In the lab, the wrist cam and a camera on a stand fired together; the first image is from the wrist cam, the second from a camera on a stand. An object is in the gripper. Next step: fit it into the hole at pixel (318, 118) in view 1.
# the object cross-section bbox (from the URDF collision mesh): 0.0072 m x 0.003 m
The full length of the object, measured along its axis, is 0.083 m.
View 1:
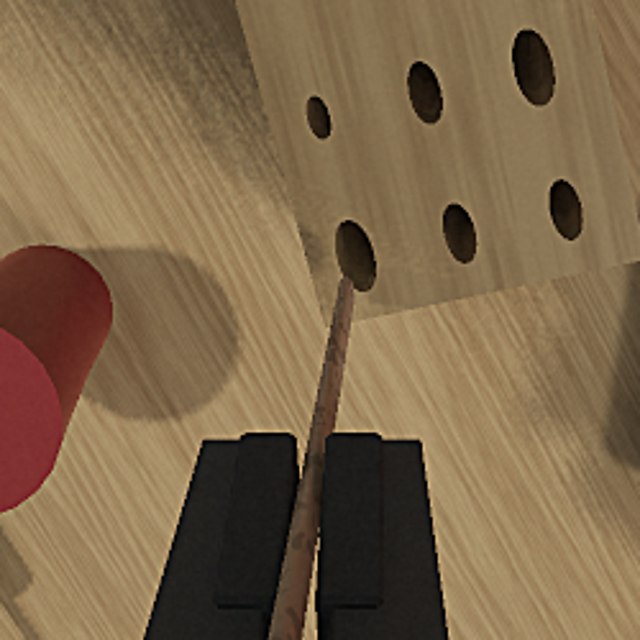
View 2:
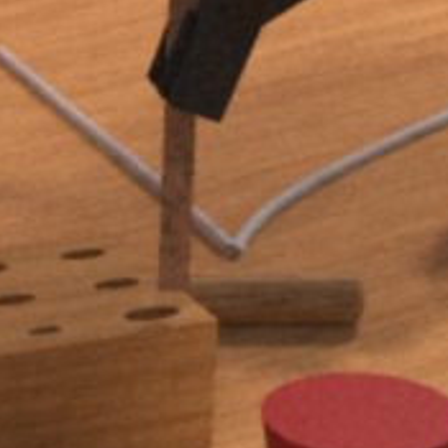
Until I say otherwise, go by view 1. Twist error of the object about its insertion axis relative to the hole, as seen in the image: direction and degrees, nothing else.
clockwise 14°
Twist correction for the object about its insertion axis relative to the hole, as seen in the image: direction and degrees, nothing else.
counterclockwise 14°
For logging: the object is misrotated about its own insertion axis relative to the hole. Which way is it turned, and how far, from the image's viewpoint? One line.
clockwise 14 degrees
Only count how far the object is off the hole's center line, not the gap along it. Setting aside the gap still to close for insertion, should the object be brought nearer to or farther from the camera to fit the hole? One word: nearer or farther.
nearer
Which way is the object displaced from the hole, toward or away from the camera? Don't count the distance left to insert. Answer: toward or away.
away
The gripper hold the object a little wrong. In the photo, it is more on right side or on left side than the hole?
Right side
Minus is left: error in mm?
13 mm
